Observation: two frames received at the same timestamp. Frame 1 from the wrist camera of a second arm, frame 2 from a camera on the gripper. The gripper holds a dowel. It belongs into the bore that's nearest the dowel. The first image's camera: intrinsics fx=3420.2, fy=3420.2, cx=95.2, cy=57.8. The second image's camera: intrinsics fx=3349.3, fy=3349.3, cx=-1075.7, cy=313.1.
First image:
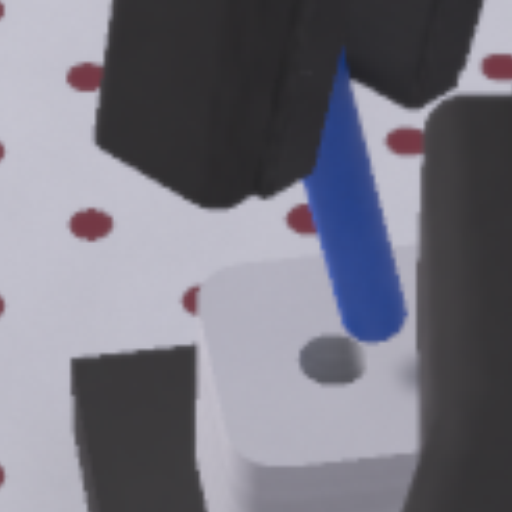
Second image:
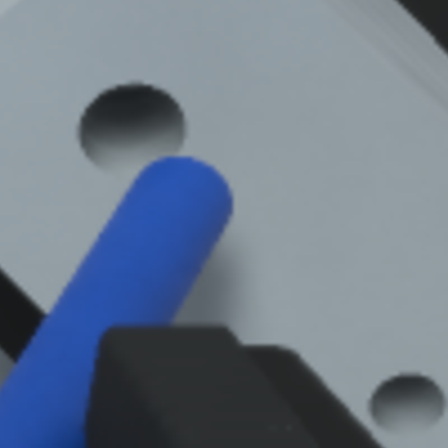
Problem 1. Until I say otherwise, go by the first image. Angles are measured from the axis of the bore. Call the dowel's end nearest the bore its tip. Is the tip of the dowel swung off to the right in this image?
Yes.
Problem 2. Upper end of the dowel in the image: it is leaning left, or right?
left
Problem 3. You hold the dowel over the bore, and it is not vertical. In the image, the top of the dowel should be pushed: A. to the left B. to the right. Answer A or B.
B
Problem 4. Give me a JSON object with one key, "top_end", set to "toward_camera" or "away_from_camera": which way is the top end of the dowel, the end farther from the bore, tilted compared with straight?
{"top_end": "toward_camera"}
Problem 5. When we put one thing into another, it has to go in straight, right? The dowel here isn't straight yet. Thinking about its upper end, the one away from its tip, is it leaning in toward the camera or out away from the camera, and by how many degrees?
In toward the camera, 13 degrees.
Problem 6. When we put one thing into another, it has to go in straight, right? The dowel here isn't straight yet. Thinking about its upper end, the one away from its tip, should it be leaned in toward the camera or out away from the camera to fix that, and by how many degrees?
Out away from the camera, 13 degrees.
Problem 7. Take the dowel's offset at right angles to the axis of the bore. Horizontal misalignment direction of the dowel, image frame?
right
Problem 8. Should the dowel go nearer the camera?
Yes
